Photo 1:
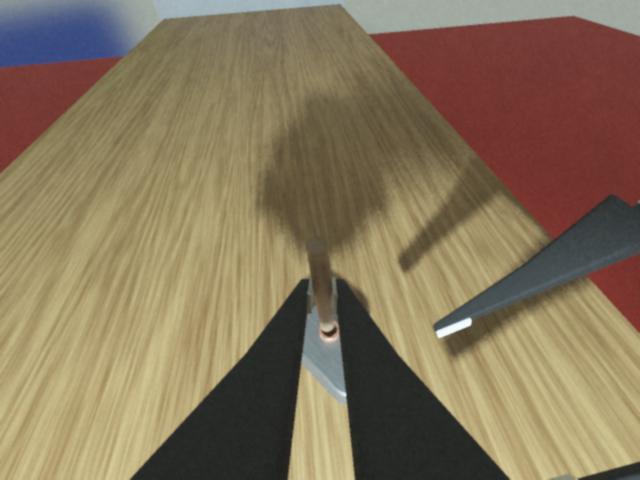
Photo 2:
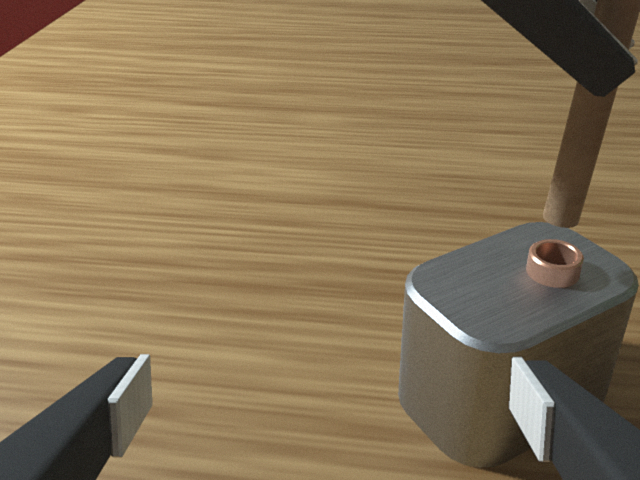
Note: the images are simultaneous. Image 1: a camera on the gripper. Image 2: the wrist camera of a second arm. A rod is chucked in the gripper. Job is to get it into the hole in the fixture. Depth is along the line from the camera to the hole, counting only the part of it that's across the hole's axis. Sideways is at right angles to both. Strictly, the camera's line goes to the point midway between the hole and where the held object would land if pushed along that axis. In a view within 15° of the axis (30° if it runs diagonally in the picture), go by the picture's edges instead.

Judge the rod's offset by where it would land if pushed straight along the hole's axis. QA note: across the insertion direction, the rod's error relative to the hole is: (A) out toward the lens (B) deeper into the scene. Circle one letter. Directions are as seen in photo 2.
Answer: B
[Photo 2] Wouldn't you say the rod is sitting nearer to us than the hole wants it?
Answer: No
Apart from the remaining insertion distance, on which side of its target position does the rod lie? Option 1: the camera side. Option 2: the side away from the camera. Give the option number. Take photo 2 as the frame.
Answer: 2
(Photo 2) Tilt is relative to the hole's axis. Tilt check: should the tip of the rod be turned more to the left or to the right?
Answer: right
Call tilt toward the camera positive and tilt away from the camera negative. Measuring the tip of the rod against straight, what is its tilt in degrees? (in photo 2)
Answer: +2°
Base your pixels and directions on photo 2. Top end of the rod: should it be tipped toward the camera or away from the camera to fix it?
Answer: toward
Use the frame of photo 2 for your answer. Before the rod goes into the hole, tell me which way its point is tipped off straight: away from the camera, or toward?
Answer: Toward
